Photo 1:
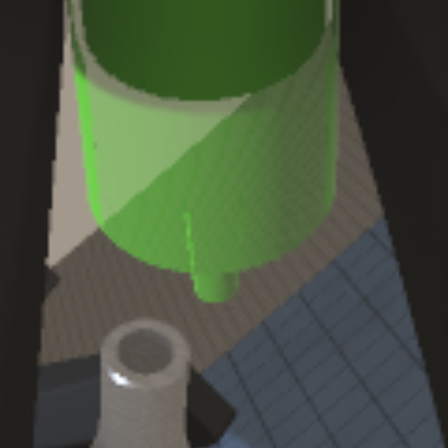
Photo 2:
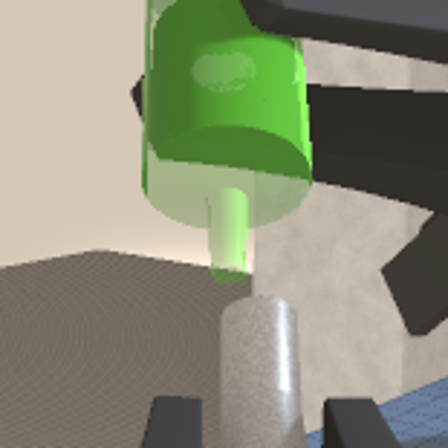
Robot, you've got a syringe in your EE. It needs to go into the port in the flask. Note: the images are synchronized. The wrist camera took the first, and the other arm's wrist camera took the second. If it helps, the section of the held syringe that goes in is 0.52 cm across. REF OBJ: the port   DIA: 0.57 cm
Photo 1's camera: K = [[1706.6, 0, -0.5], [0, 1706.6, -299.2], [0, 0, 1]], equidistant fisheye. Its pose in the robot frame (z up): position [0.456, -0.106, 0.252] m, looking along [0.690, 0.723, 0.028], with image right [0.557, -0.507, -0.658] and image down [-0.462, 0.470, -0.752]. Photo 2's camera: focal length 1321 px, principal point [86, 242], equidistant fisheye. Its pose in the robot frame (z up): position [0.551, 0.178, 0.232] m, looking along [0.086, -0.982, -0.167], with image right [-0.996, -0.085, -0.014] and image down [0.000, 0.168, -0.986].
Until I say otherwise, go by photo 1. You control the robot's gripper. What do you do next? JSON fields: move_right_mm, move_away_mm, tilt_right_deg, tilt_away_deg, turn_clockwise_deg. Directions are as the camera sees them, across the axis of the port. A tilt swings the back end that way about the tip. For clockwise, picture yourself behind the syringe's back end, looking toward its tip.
{"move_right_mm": -6.3, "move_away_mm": -0.5, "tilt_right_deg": 5, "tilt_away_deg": -2, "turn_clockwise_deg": 0}
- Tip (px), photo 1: [216, 286]
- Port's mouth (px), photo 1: [145, 351]
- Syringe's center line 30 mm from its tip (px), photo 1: [206, 51]
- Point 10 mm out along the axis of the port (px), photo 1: [148, 290]
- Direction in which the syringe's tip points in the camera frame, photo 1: [0.11, 0.87, 0.49]
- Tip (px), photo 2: [228, 274]
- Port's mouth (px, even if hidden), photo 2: [259, 317]
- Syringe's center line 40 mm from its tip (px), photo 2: [223, 37]
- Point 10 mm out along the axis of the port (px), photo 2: [256, 249]
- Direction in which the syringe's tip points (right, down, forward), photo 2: [-0.05, 0.82, -0.57]
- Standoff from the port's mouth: 10.5 mm
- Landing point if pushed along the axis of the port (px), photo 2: [229, 345]
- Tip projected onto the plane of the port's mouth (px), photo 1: [210, 350]
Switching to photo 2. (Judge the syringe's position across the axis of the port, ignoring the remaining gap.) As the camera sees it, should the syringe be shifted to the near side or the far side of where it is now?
the near side
